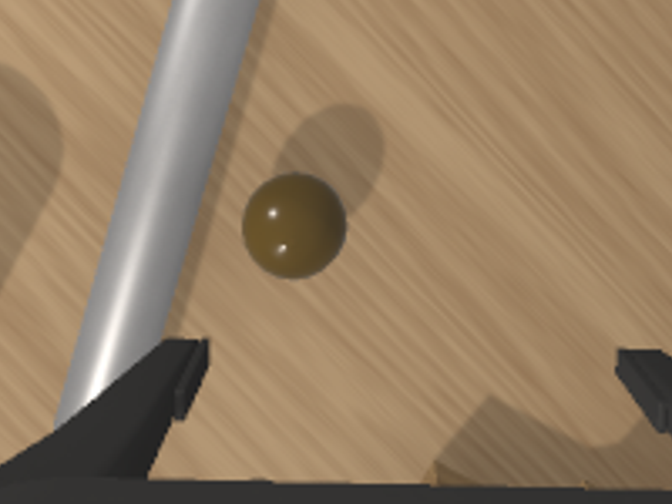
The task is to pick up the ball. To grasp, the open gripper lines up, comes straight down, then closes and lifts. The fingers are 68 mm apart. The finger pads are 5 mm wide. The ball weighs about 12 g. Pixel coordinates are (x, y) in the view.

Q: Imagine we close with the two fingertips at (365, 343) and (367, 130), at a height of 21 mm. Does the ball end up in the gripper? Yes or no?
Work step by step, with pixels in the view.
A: Way in: clear.
Between the pads: nothing. They close 4 mm to the side of it.
Answer: No
